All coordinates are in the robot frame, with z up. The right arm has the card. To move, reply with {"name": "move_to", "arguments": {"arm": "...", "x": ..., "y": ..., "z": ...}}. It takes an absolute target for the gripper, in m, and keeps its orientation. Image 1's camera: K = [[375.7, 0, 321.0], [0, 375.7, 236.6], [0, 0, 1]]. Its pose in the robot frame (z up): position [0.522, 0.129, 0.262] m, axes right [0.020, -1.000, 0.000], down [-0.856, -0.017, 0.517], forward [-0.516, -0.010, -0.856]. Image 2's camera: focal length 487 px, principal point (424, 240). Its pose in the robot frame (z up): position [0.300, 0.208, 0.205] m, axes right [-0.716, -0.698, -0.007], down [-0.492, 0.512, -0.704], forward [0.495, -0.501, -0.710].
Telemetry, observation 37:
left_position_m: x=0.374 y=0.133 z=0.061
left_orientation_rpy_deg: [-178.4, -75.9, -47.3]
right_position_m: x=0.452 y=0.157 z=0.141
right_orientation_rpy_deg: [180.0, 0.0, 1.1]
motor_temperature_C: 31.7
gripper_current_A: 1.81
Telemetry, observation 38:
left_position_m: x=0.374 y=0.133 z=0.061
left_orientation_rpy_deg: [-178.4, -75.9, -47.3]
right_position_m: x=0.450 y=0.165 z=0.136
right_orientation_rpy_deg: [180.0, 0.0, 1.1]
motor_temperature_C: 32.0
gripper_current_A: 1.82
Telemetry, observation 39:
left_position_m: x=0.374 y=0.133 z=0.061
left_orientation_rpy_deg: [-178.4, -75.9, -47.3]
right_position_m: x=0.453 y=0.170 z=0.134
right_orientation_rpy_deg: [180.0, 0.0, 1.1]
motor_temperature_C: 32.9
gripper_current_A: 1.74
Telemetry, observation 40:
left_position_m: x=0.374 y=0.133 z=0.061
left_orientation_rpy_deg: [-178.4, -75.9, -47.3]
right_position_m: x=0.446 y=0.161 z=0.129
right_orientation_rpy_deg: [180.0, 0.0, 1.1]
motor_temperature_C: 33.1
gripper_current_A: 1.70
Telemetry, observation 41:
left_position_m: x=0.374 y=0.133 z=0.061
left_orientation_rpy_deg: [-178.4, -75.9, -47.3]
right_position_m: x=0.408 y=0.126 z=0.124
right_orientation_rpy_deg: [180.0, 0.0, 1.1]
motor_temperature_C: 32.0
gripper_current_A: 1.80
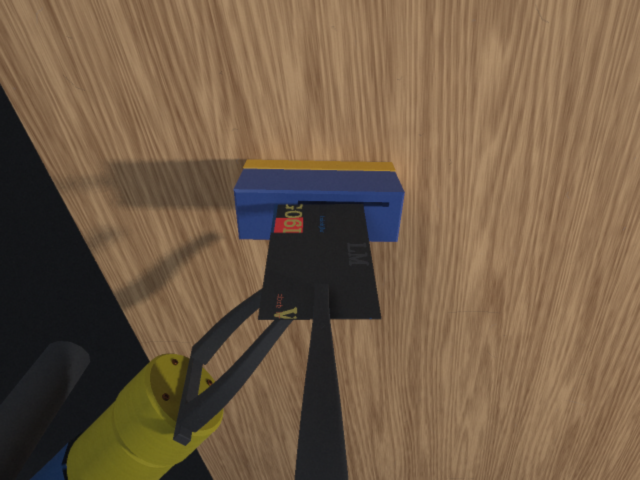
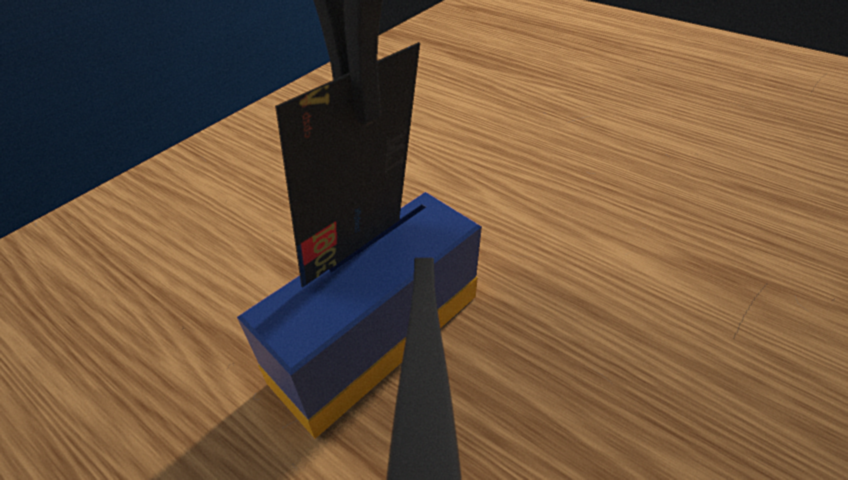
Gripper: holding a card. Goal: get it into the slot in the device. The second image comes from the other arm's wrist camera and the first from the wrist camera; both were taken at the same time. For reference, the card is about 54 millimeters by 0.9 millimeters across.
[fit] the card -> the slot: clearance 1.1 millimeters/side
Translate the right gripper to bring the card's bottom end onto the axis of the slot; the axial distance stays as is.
{"name": "move_to", "arguments": {"arm": "right", "x": 0.408, "y": 0.111, "z": 0.124}}

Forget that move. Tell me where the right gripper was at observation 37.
x=0.452 y=0.157 z=0.141

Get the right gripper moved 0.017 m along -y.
{"name": "move_to", "arguments": {"arm": "right", "x": 0.408, "y": 0.109, "z": 0.124}}
